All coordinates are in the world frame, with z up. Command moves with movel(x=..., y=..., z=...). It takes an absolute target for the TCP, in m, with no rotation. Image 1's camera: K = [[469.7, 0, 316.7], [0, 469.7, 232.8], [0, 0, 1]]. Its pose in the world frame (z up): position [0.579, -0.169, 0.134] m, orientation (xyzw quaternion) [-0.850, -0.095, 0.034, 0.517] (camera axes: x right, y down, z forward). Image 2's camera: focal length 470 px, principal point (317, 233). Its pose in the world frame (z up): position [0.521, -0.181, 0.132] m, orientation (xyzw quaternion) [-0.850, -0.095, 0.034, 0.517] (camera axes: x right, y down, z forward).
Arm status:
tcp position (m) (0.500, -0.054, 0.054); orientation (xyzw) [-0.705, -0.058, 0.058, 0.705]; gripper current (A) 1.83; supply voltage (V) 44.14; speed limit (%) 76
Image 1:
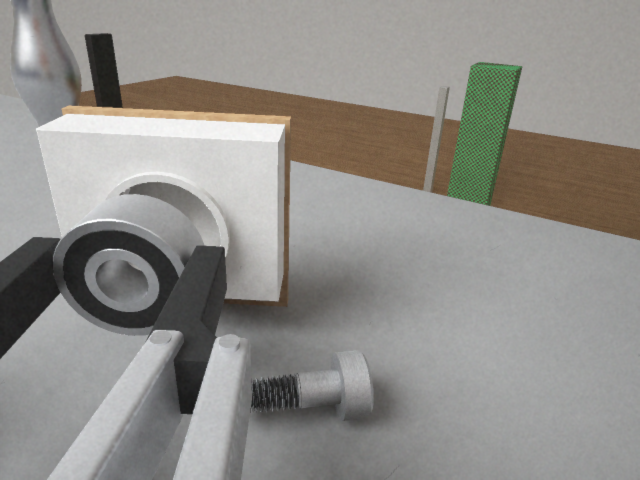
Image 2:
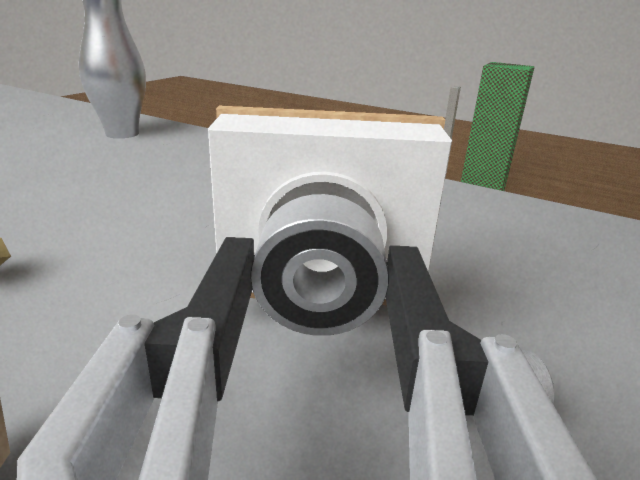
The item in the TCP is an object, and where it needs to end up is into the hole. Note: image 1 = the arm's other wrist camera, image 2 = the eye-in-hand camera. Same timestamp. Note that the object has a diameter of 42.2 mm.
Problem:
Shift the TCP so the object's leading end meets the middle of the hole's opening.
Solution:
movel(x=0.497, y=-0.035, z=0.050)
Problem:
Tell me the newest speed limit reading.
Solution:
76%
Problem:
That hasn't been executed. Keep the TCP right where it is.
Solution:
movel(x=0.500, y=-0.054, z=0.054)
